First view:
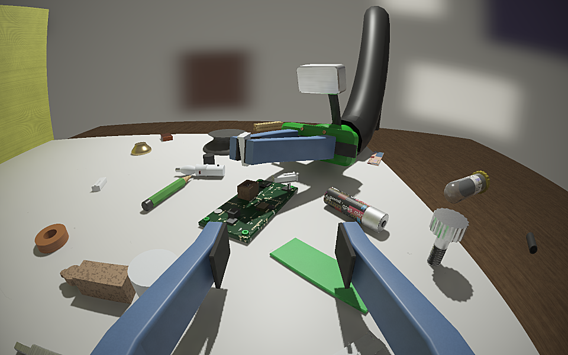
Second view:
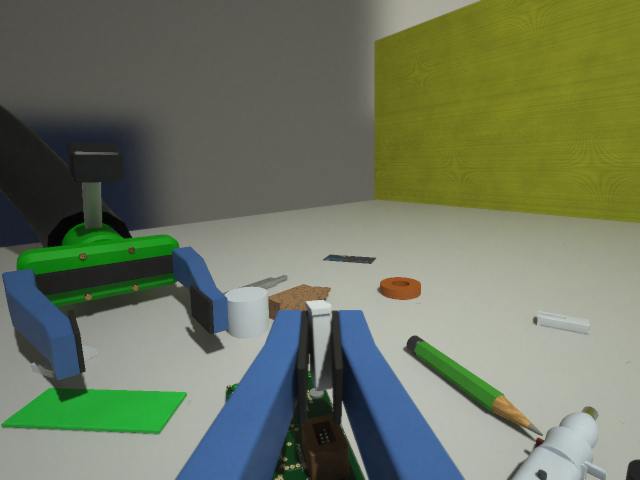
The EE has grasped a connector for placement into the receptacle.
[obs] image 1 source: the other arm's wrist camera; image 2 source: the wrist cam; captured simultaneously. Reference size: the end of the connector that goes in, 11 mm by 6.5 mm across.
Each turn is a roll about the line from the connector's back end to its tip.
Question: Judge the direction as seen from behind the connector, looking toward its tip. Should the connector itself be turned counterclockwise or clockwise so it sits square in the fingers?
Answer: clockwise
